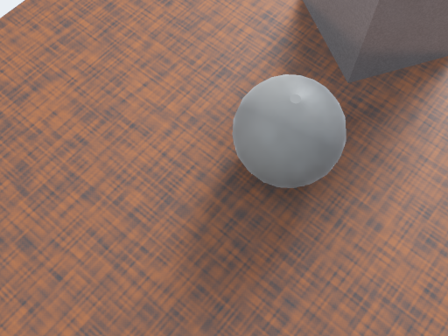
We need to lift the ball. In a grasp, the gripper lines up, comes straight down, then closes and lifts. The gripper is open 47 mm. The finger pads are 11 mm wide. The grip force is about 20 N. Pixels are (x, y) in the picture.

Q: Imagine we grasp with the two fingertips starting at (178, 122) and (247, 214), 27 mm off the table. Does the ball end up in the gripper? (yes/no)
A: no
